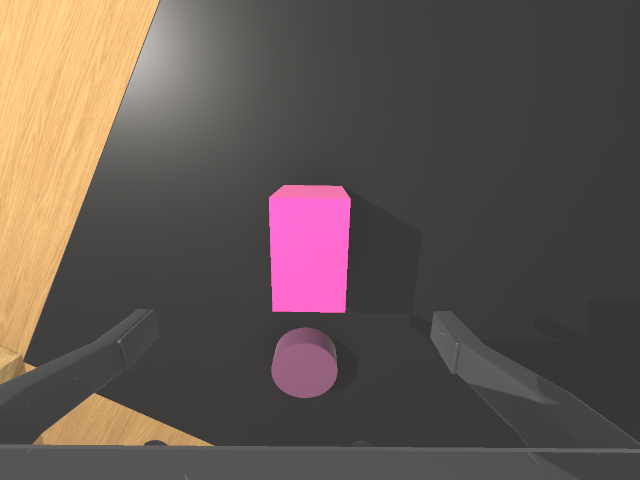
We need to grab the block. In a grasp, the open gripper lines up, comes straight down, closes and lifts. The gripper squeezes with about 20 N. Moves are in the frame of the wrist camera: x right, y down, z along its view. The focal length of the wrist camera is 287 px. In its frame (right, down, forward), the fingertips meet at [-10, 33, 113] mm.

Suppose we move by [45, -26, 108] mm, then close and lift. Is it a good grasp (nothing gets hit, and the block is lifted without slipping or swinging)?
No.

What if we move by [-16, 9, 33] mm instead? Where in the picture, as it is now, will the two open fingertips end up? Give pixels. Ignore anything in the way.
[163, 320] and [375, 322]

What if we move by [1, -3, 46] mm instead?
[207, 294] and [402, 295]

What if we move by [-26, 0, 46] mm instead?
[157, 298] and [352, 300]

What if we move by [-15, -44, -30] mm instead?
[45, 200] and [420, 203]

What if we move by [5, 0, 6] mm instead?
[179, 318] and [438, 319]

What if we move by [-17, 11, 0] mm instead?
[115, 349] and [389, 351]

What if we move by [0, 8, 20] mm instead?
[182, 327] and [414, 329]
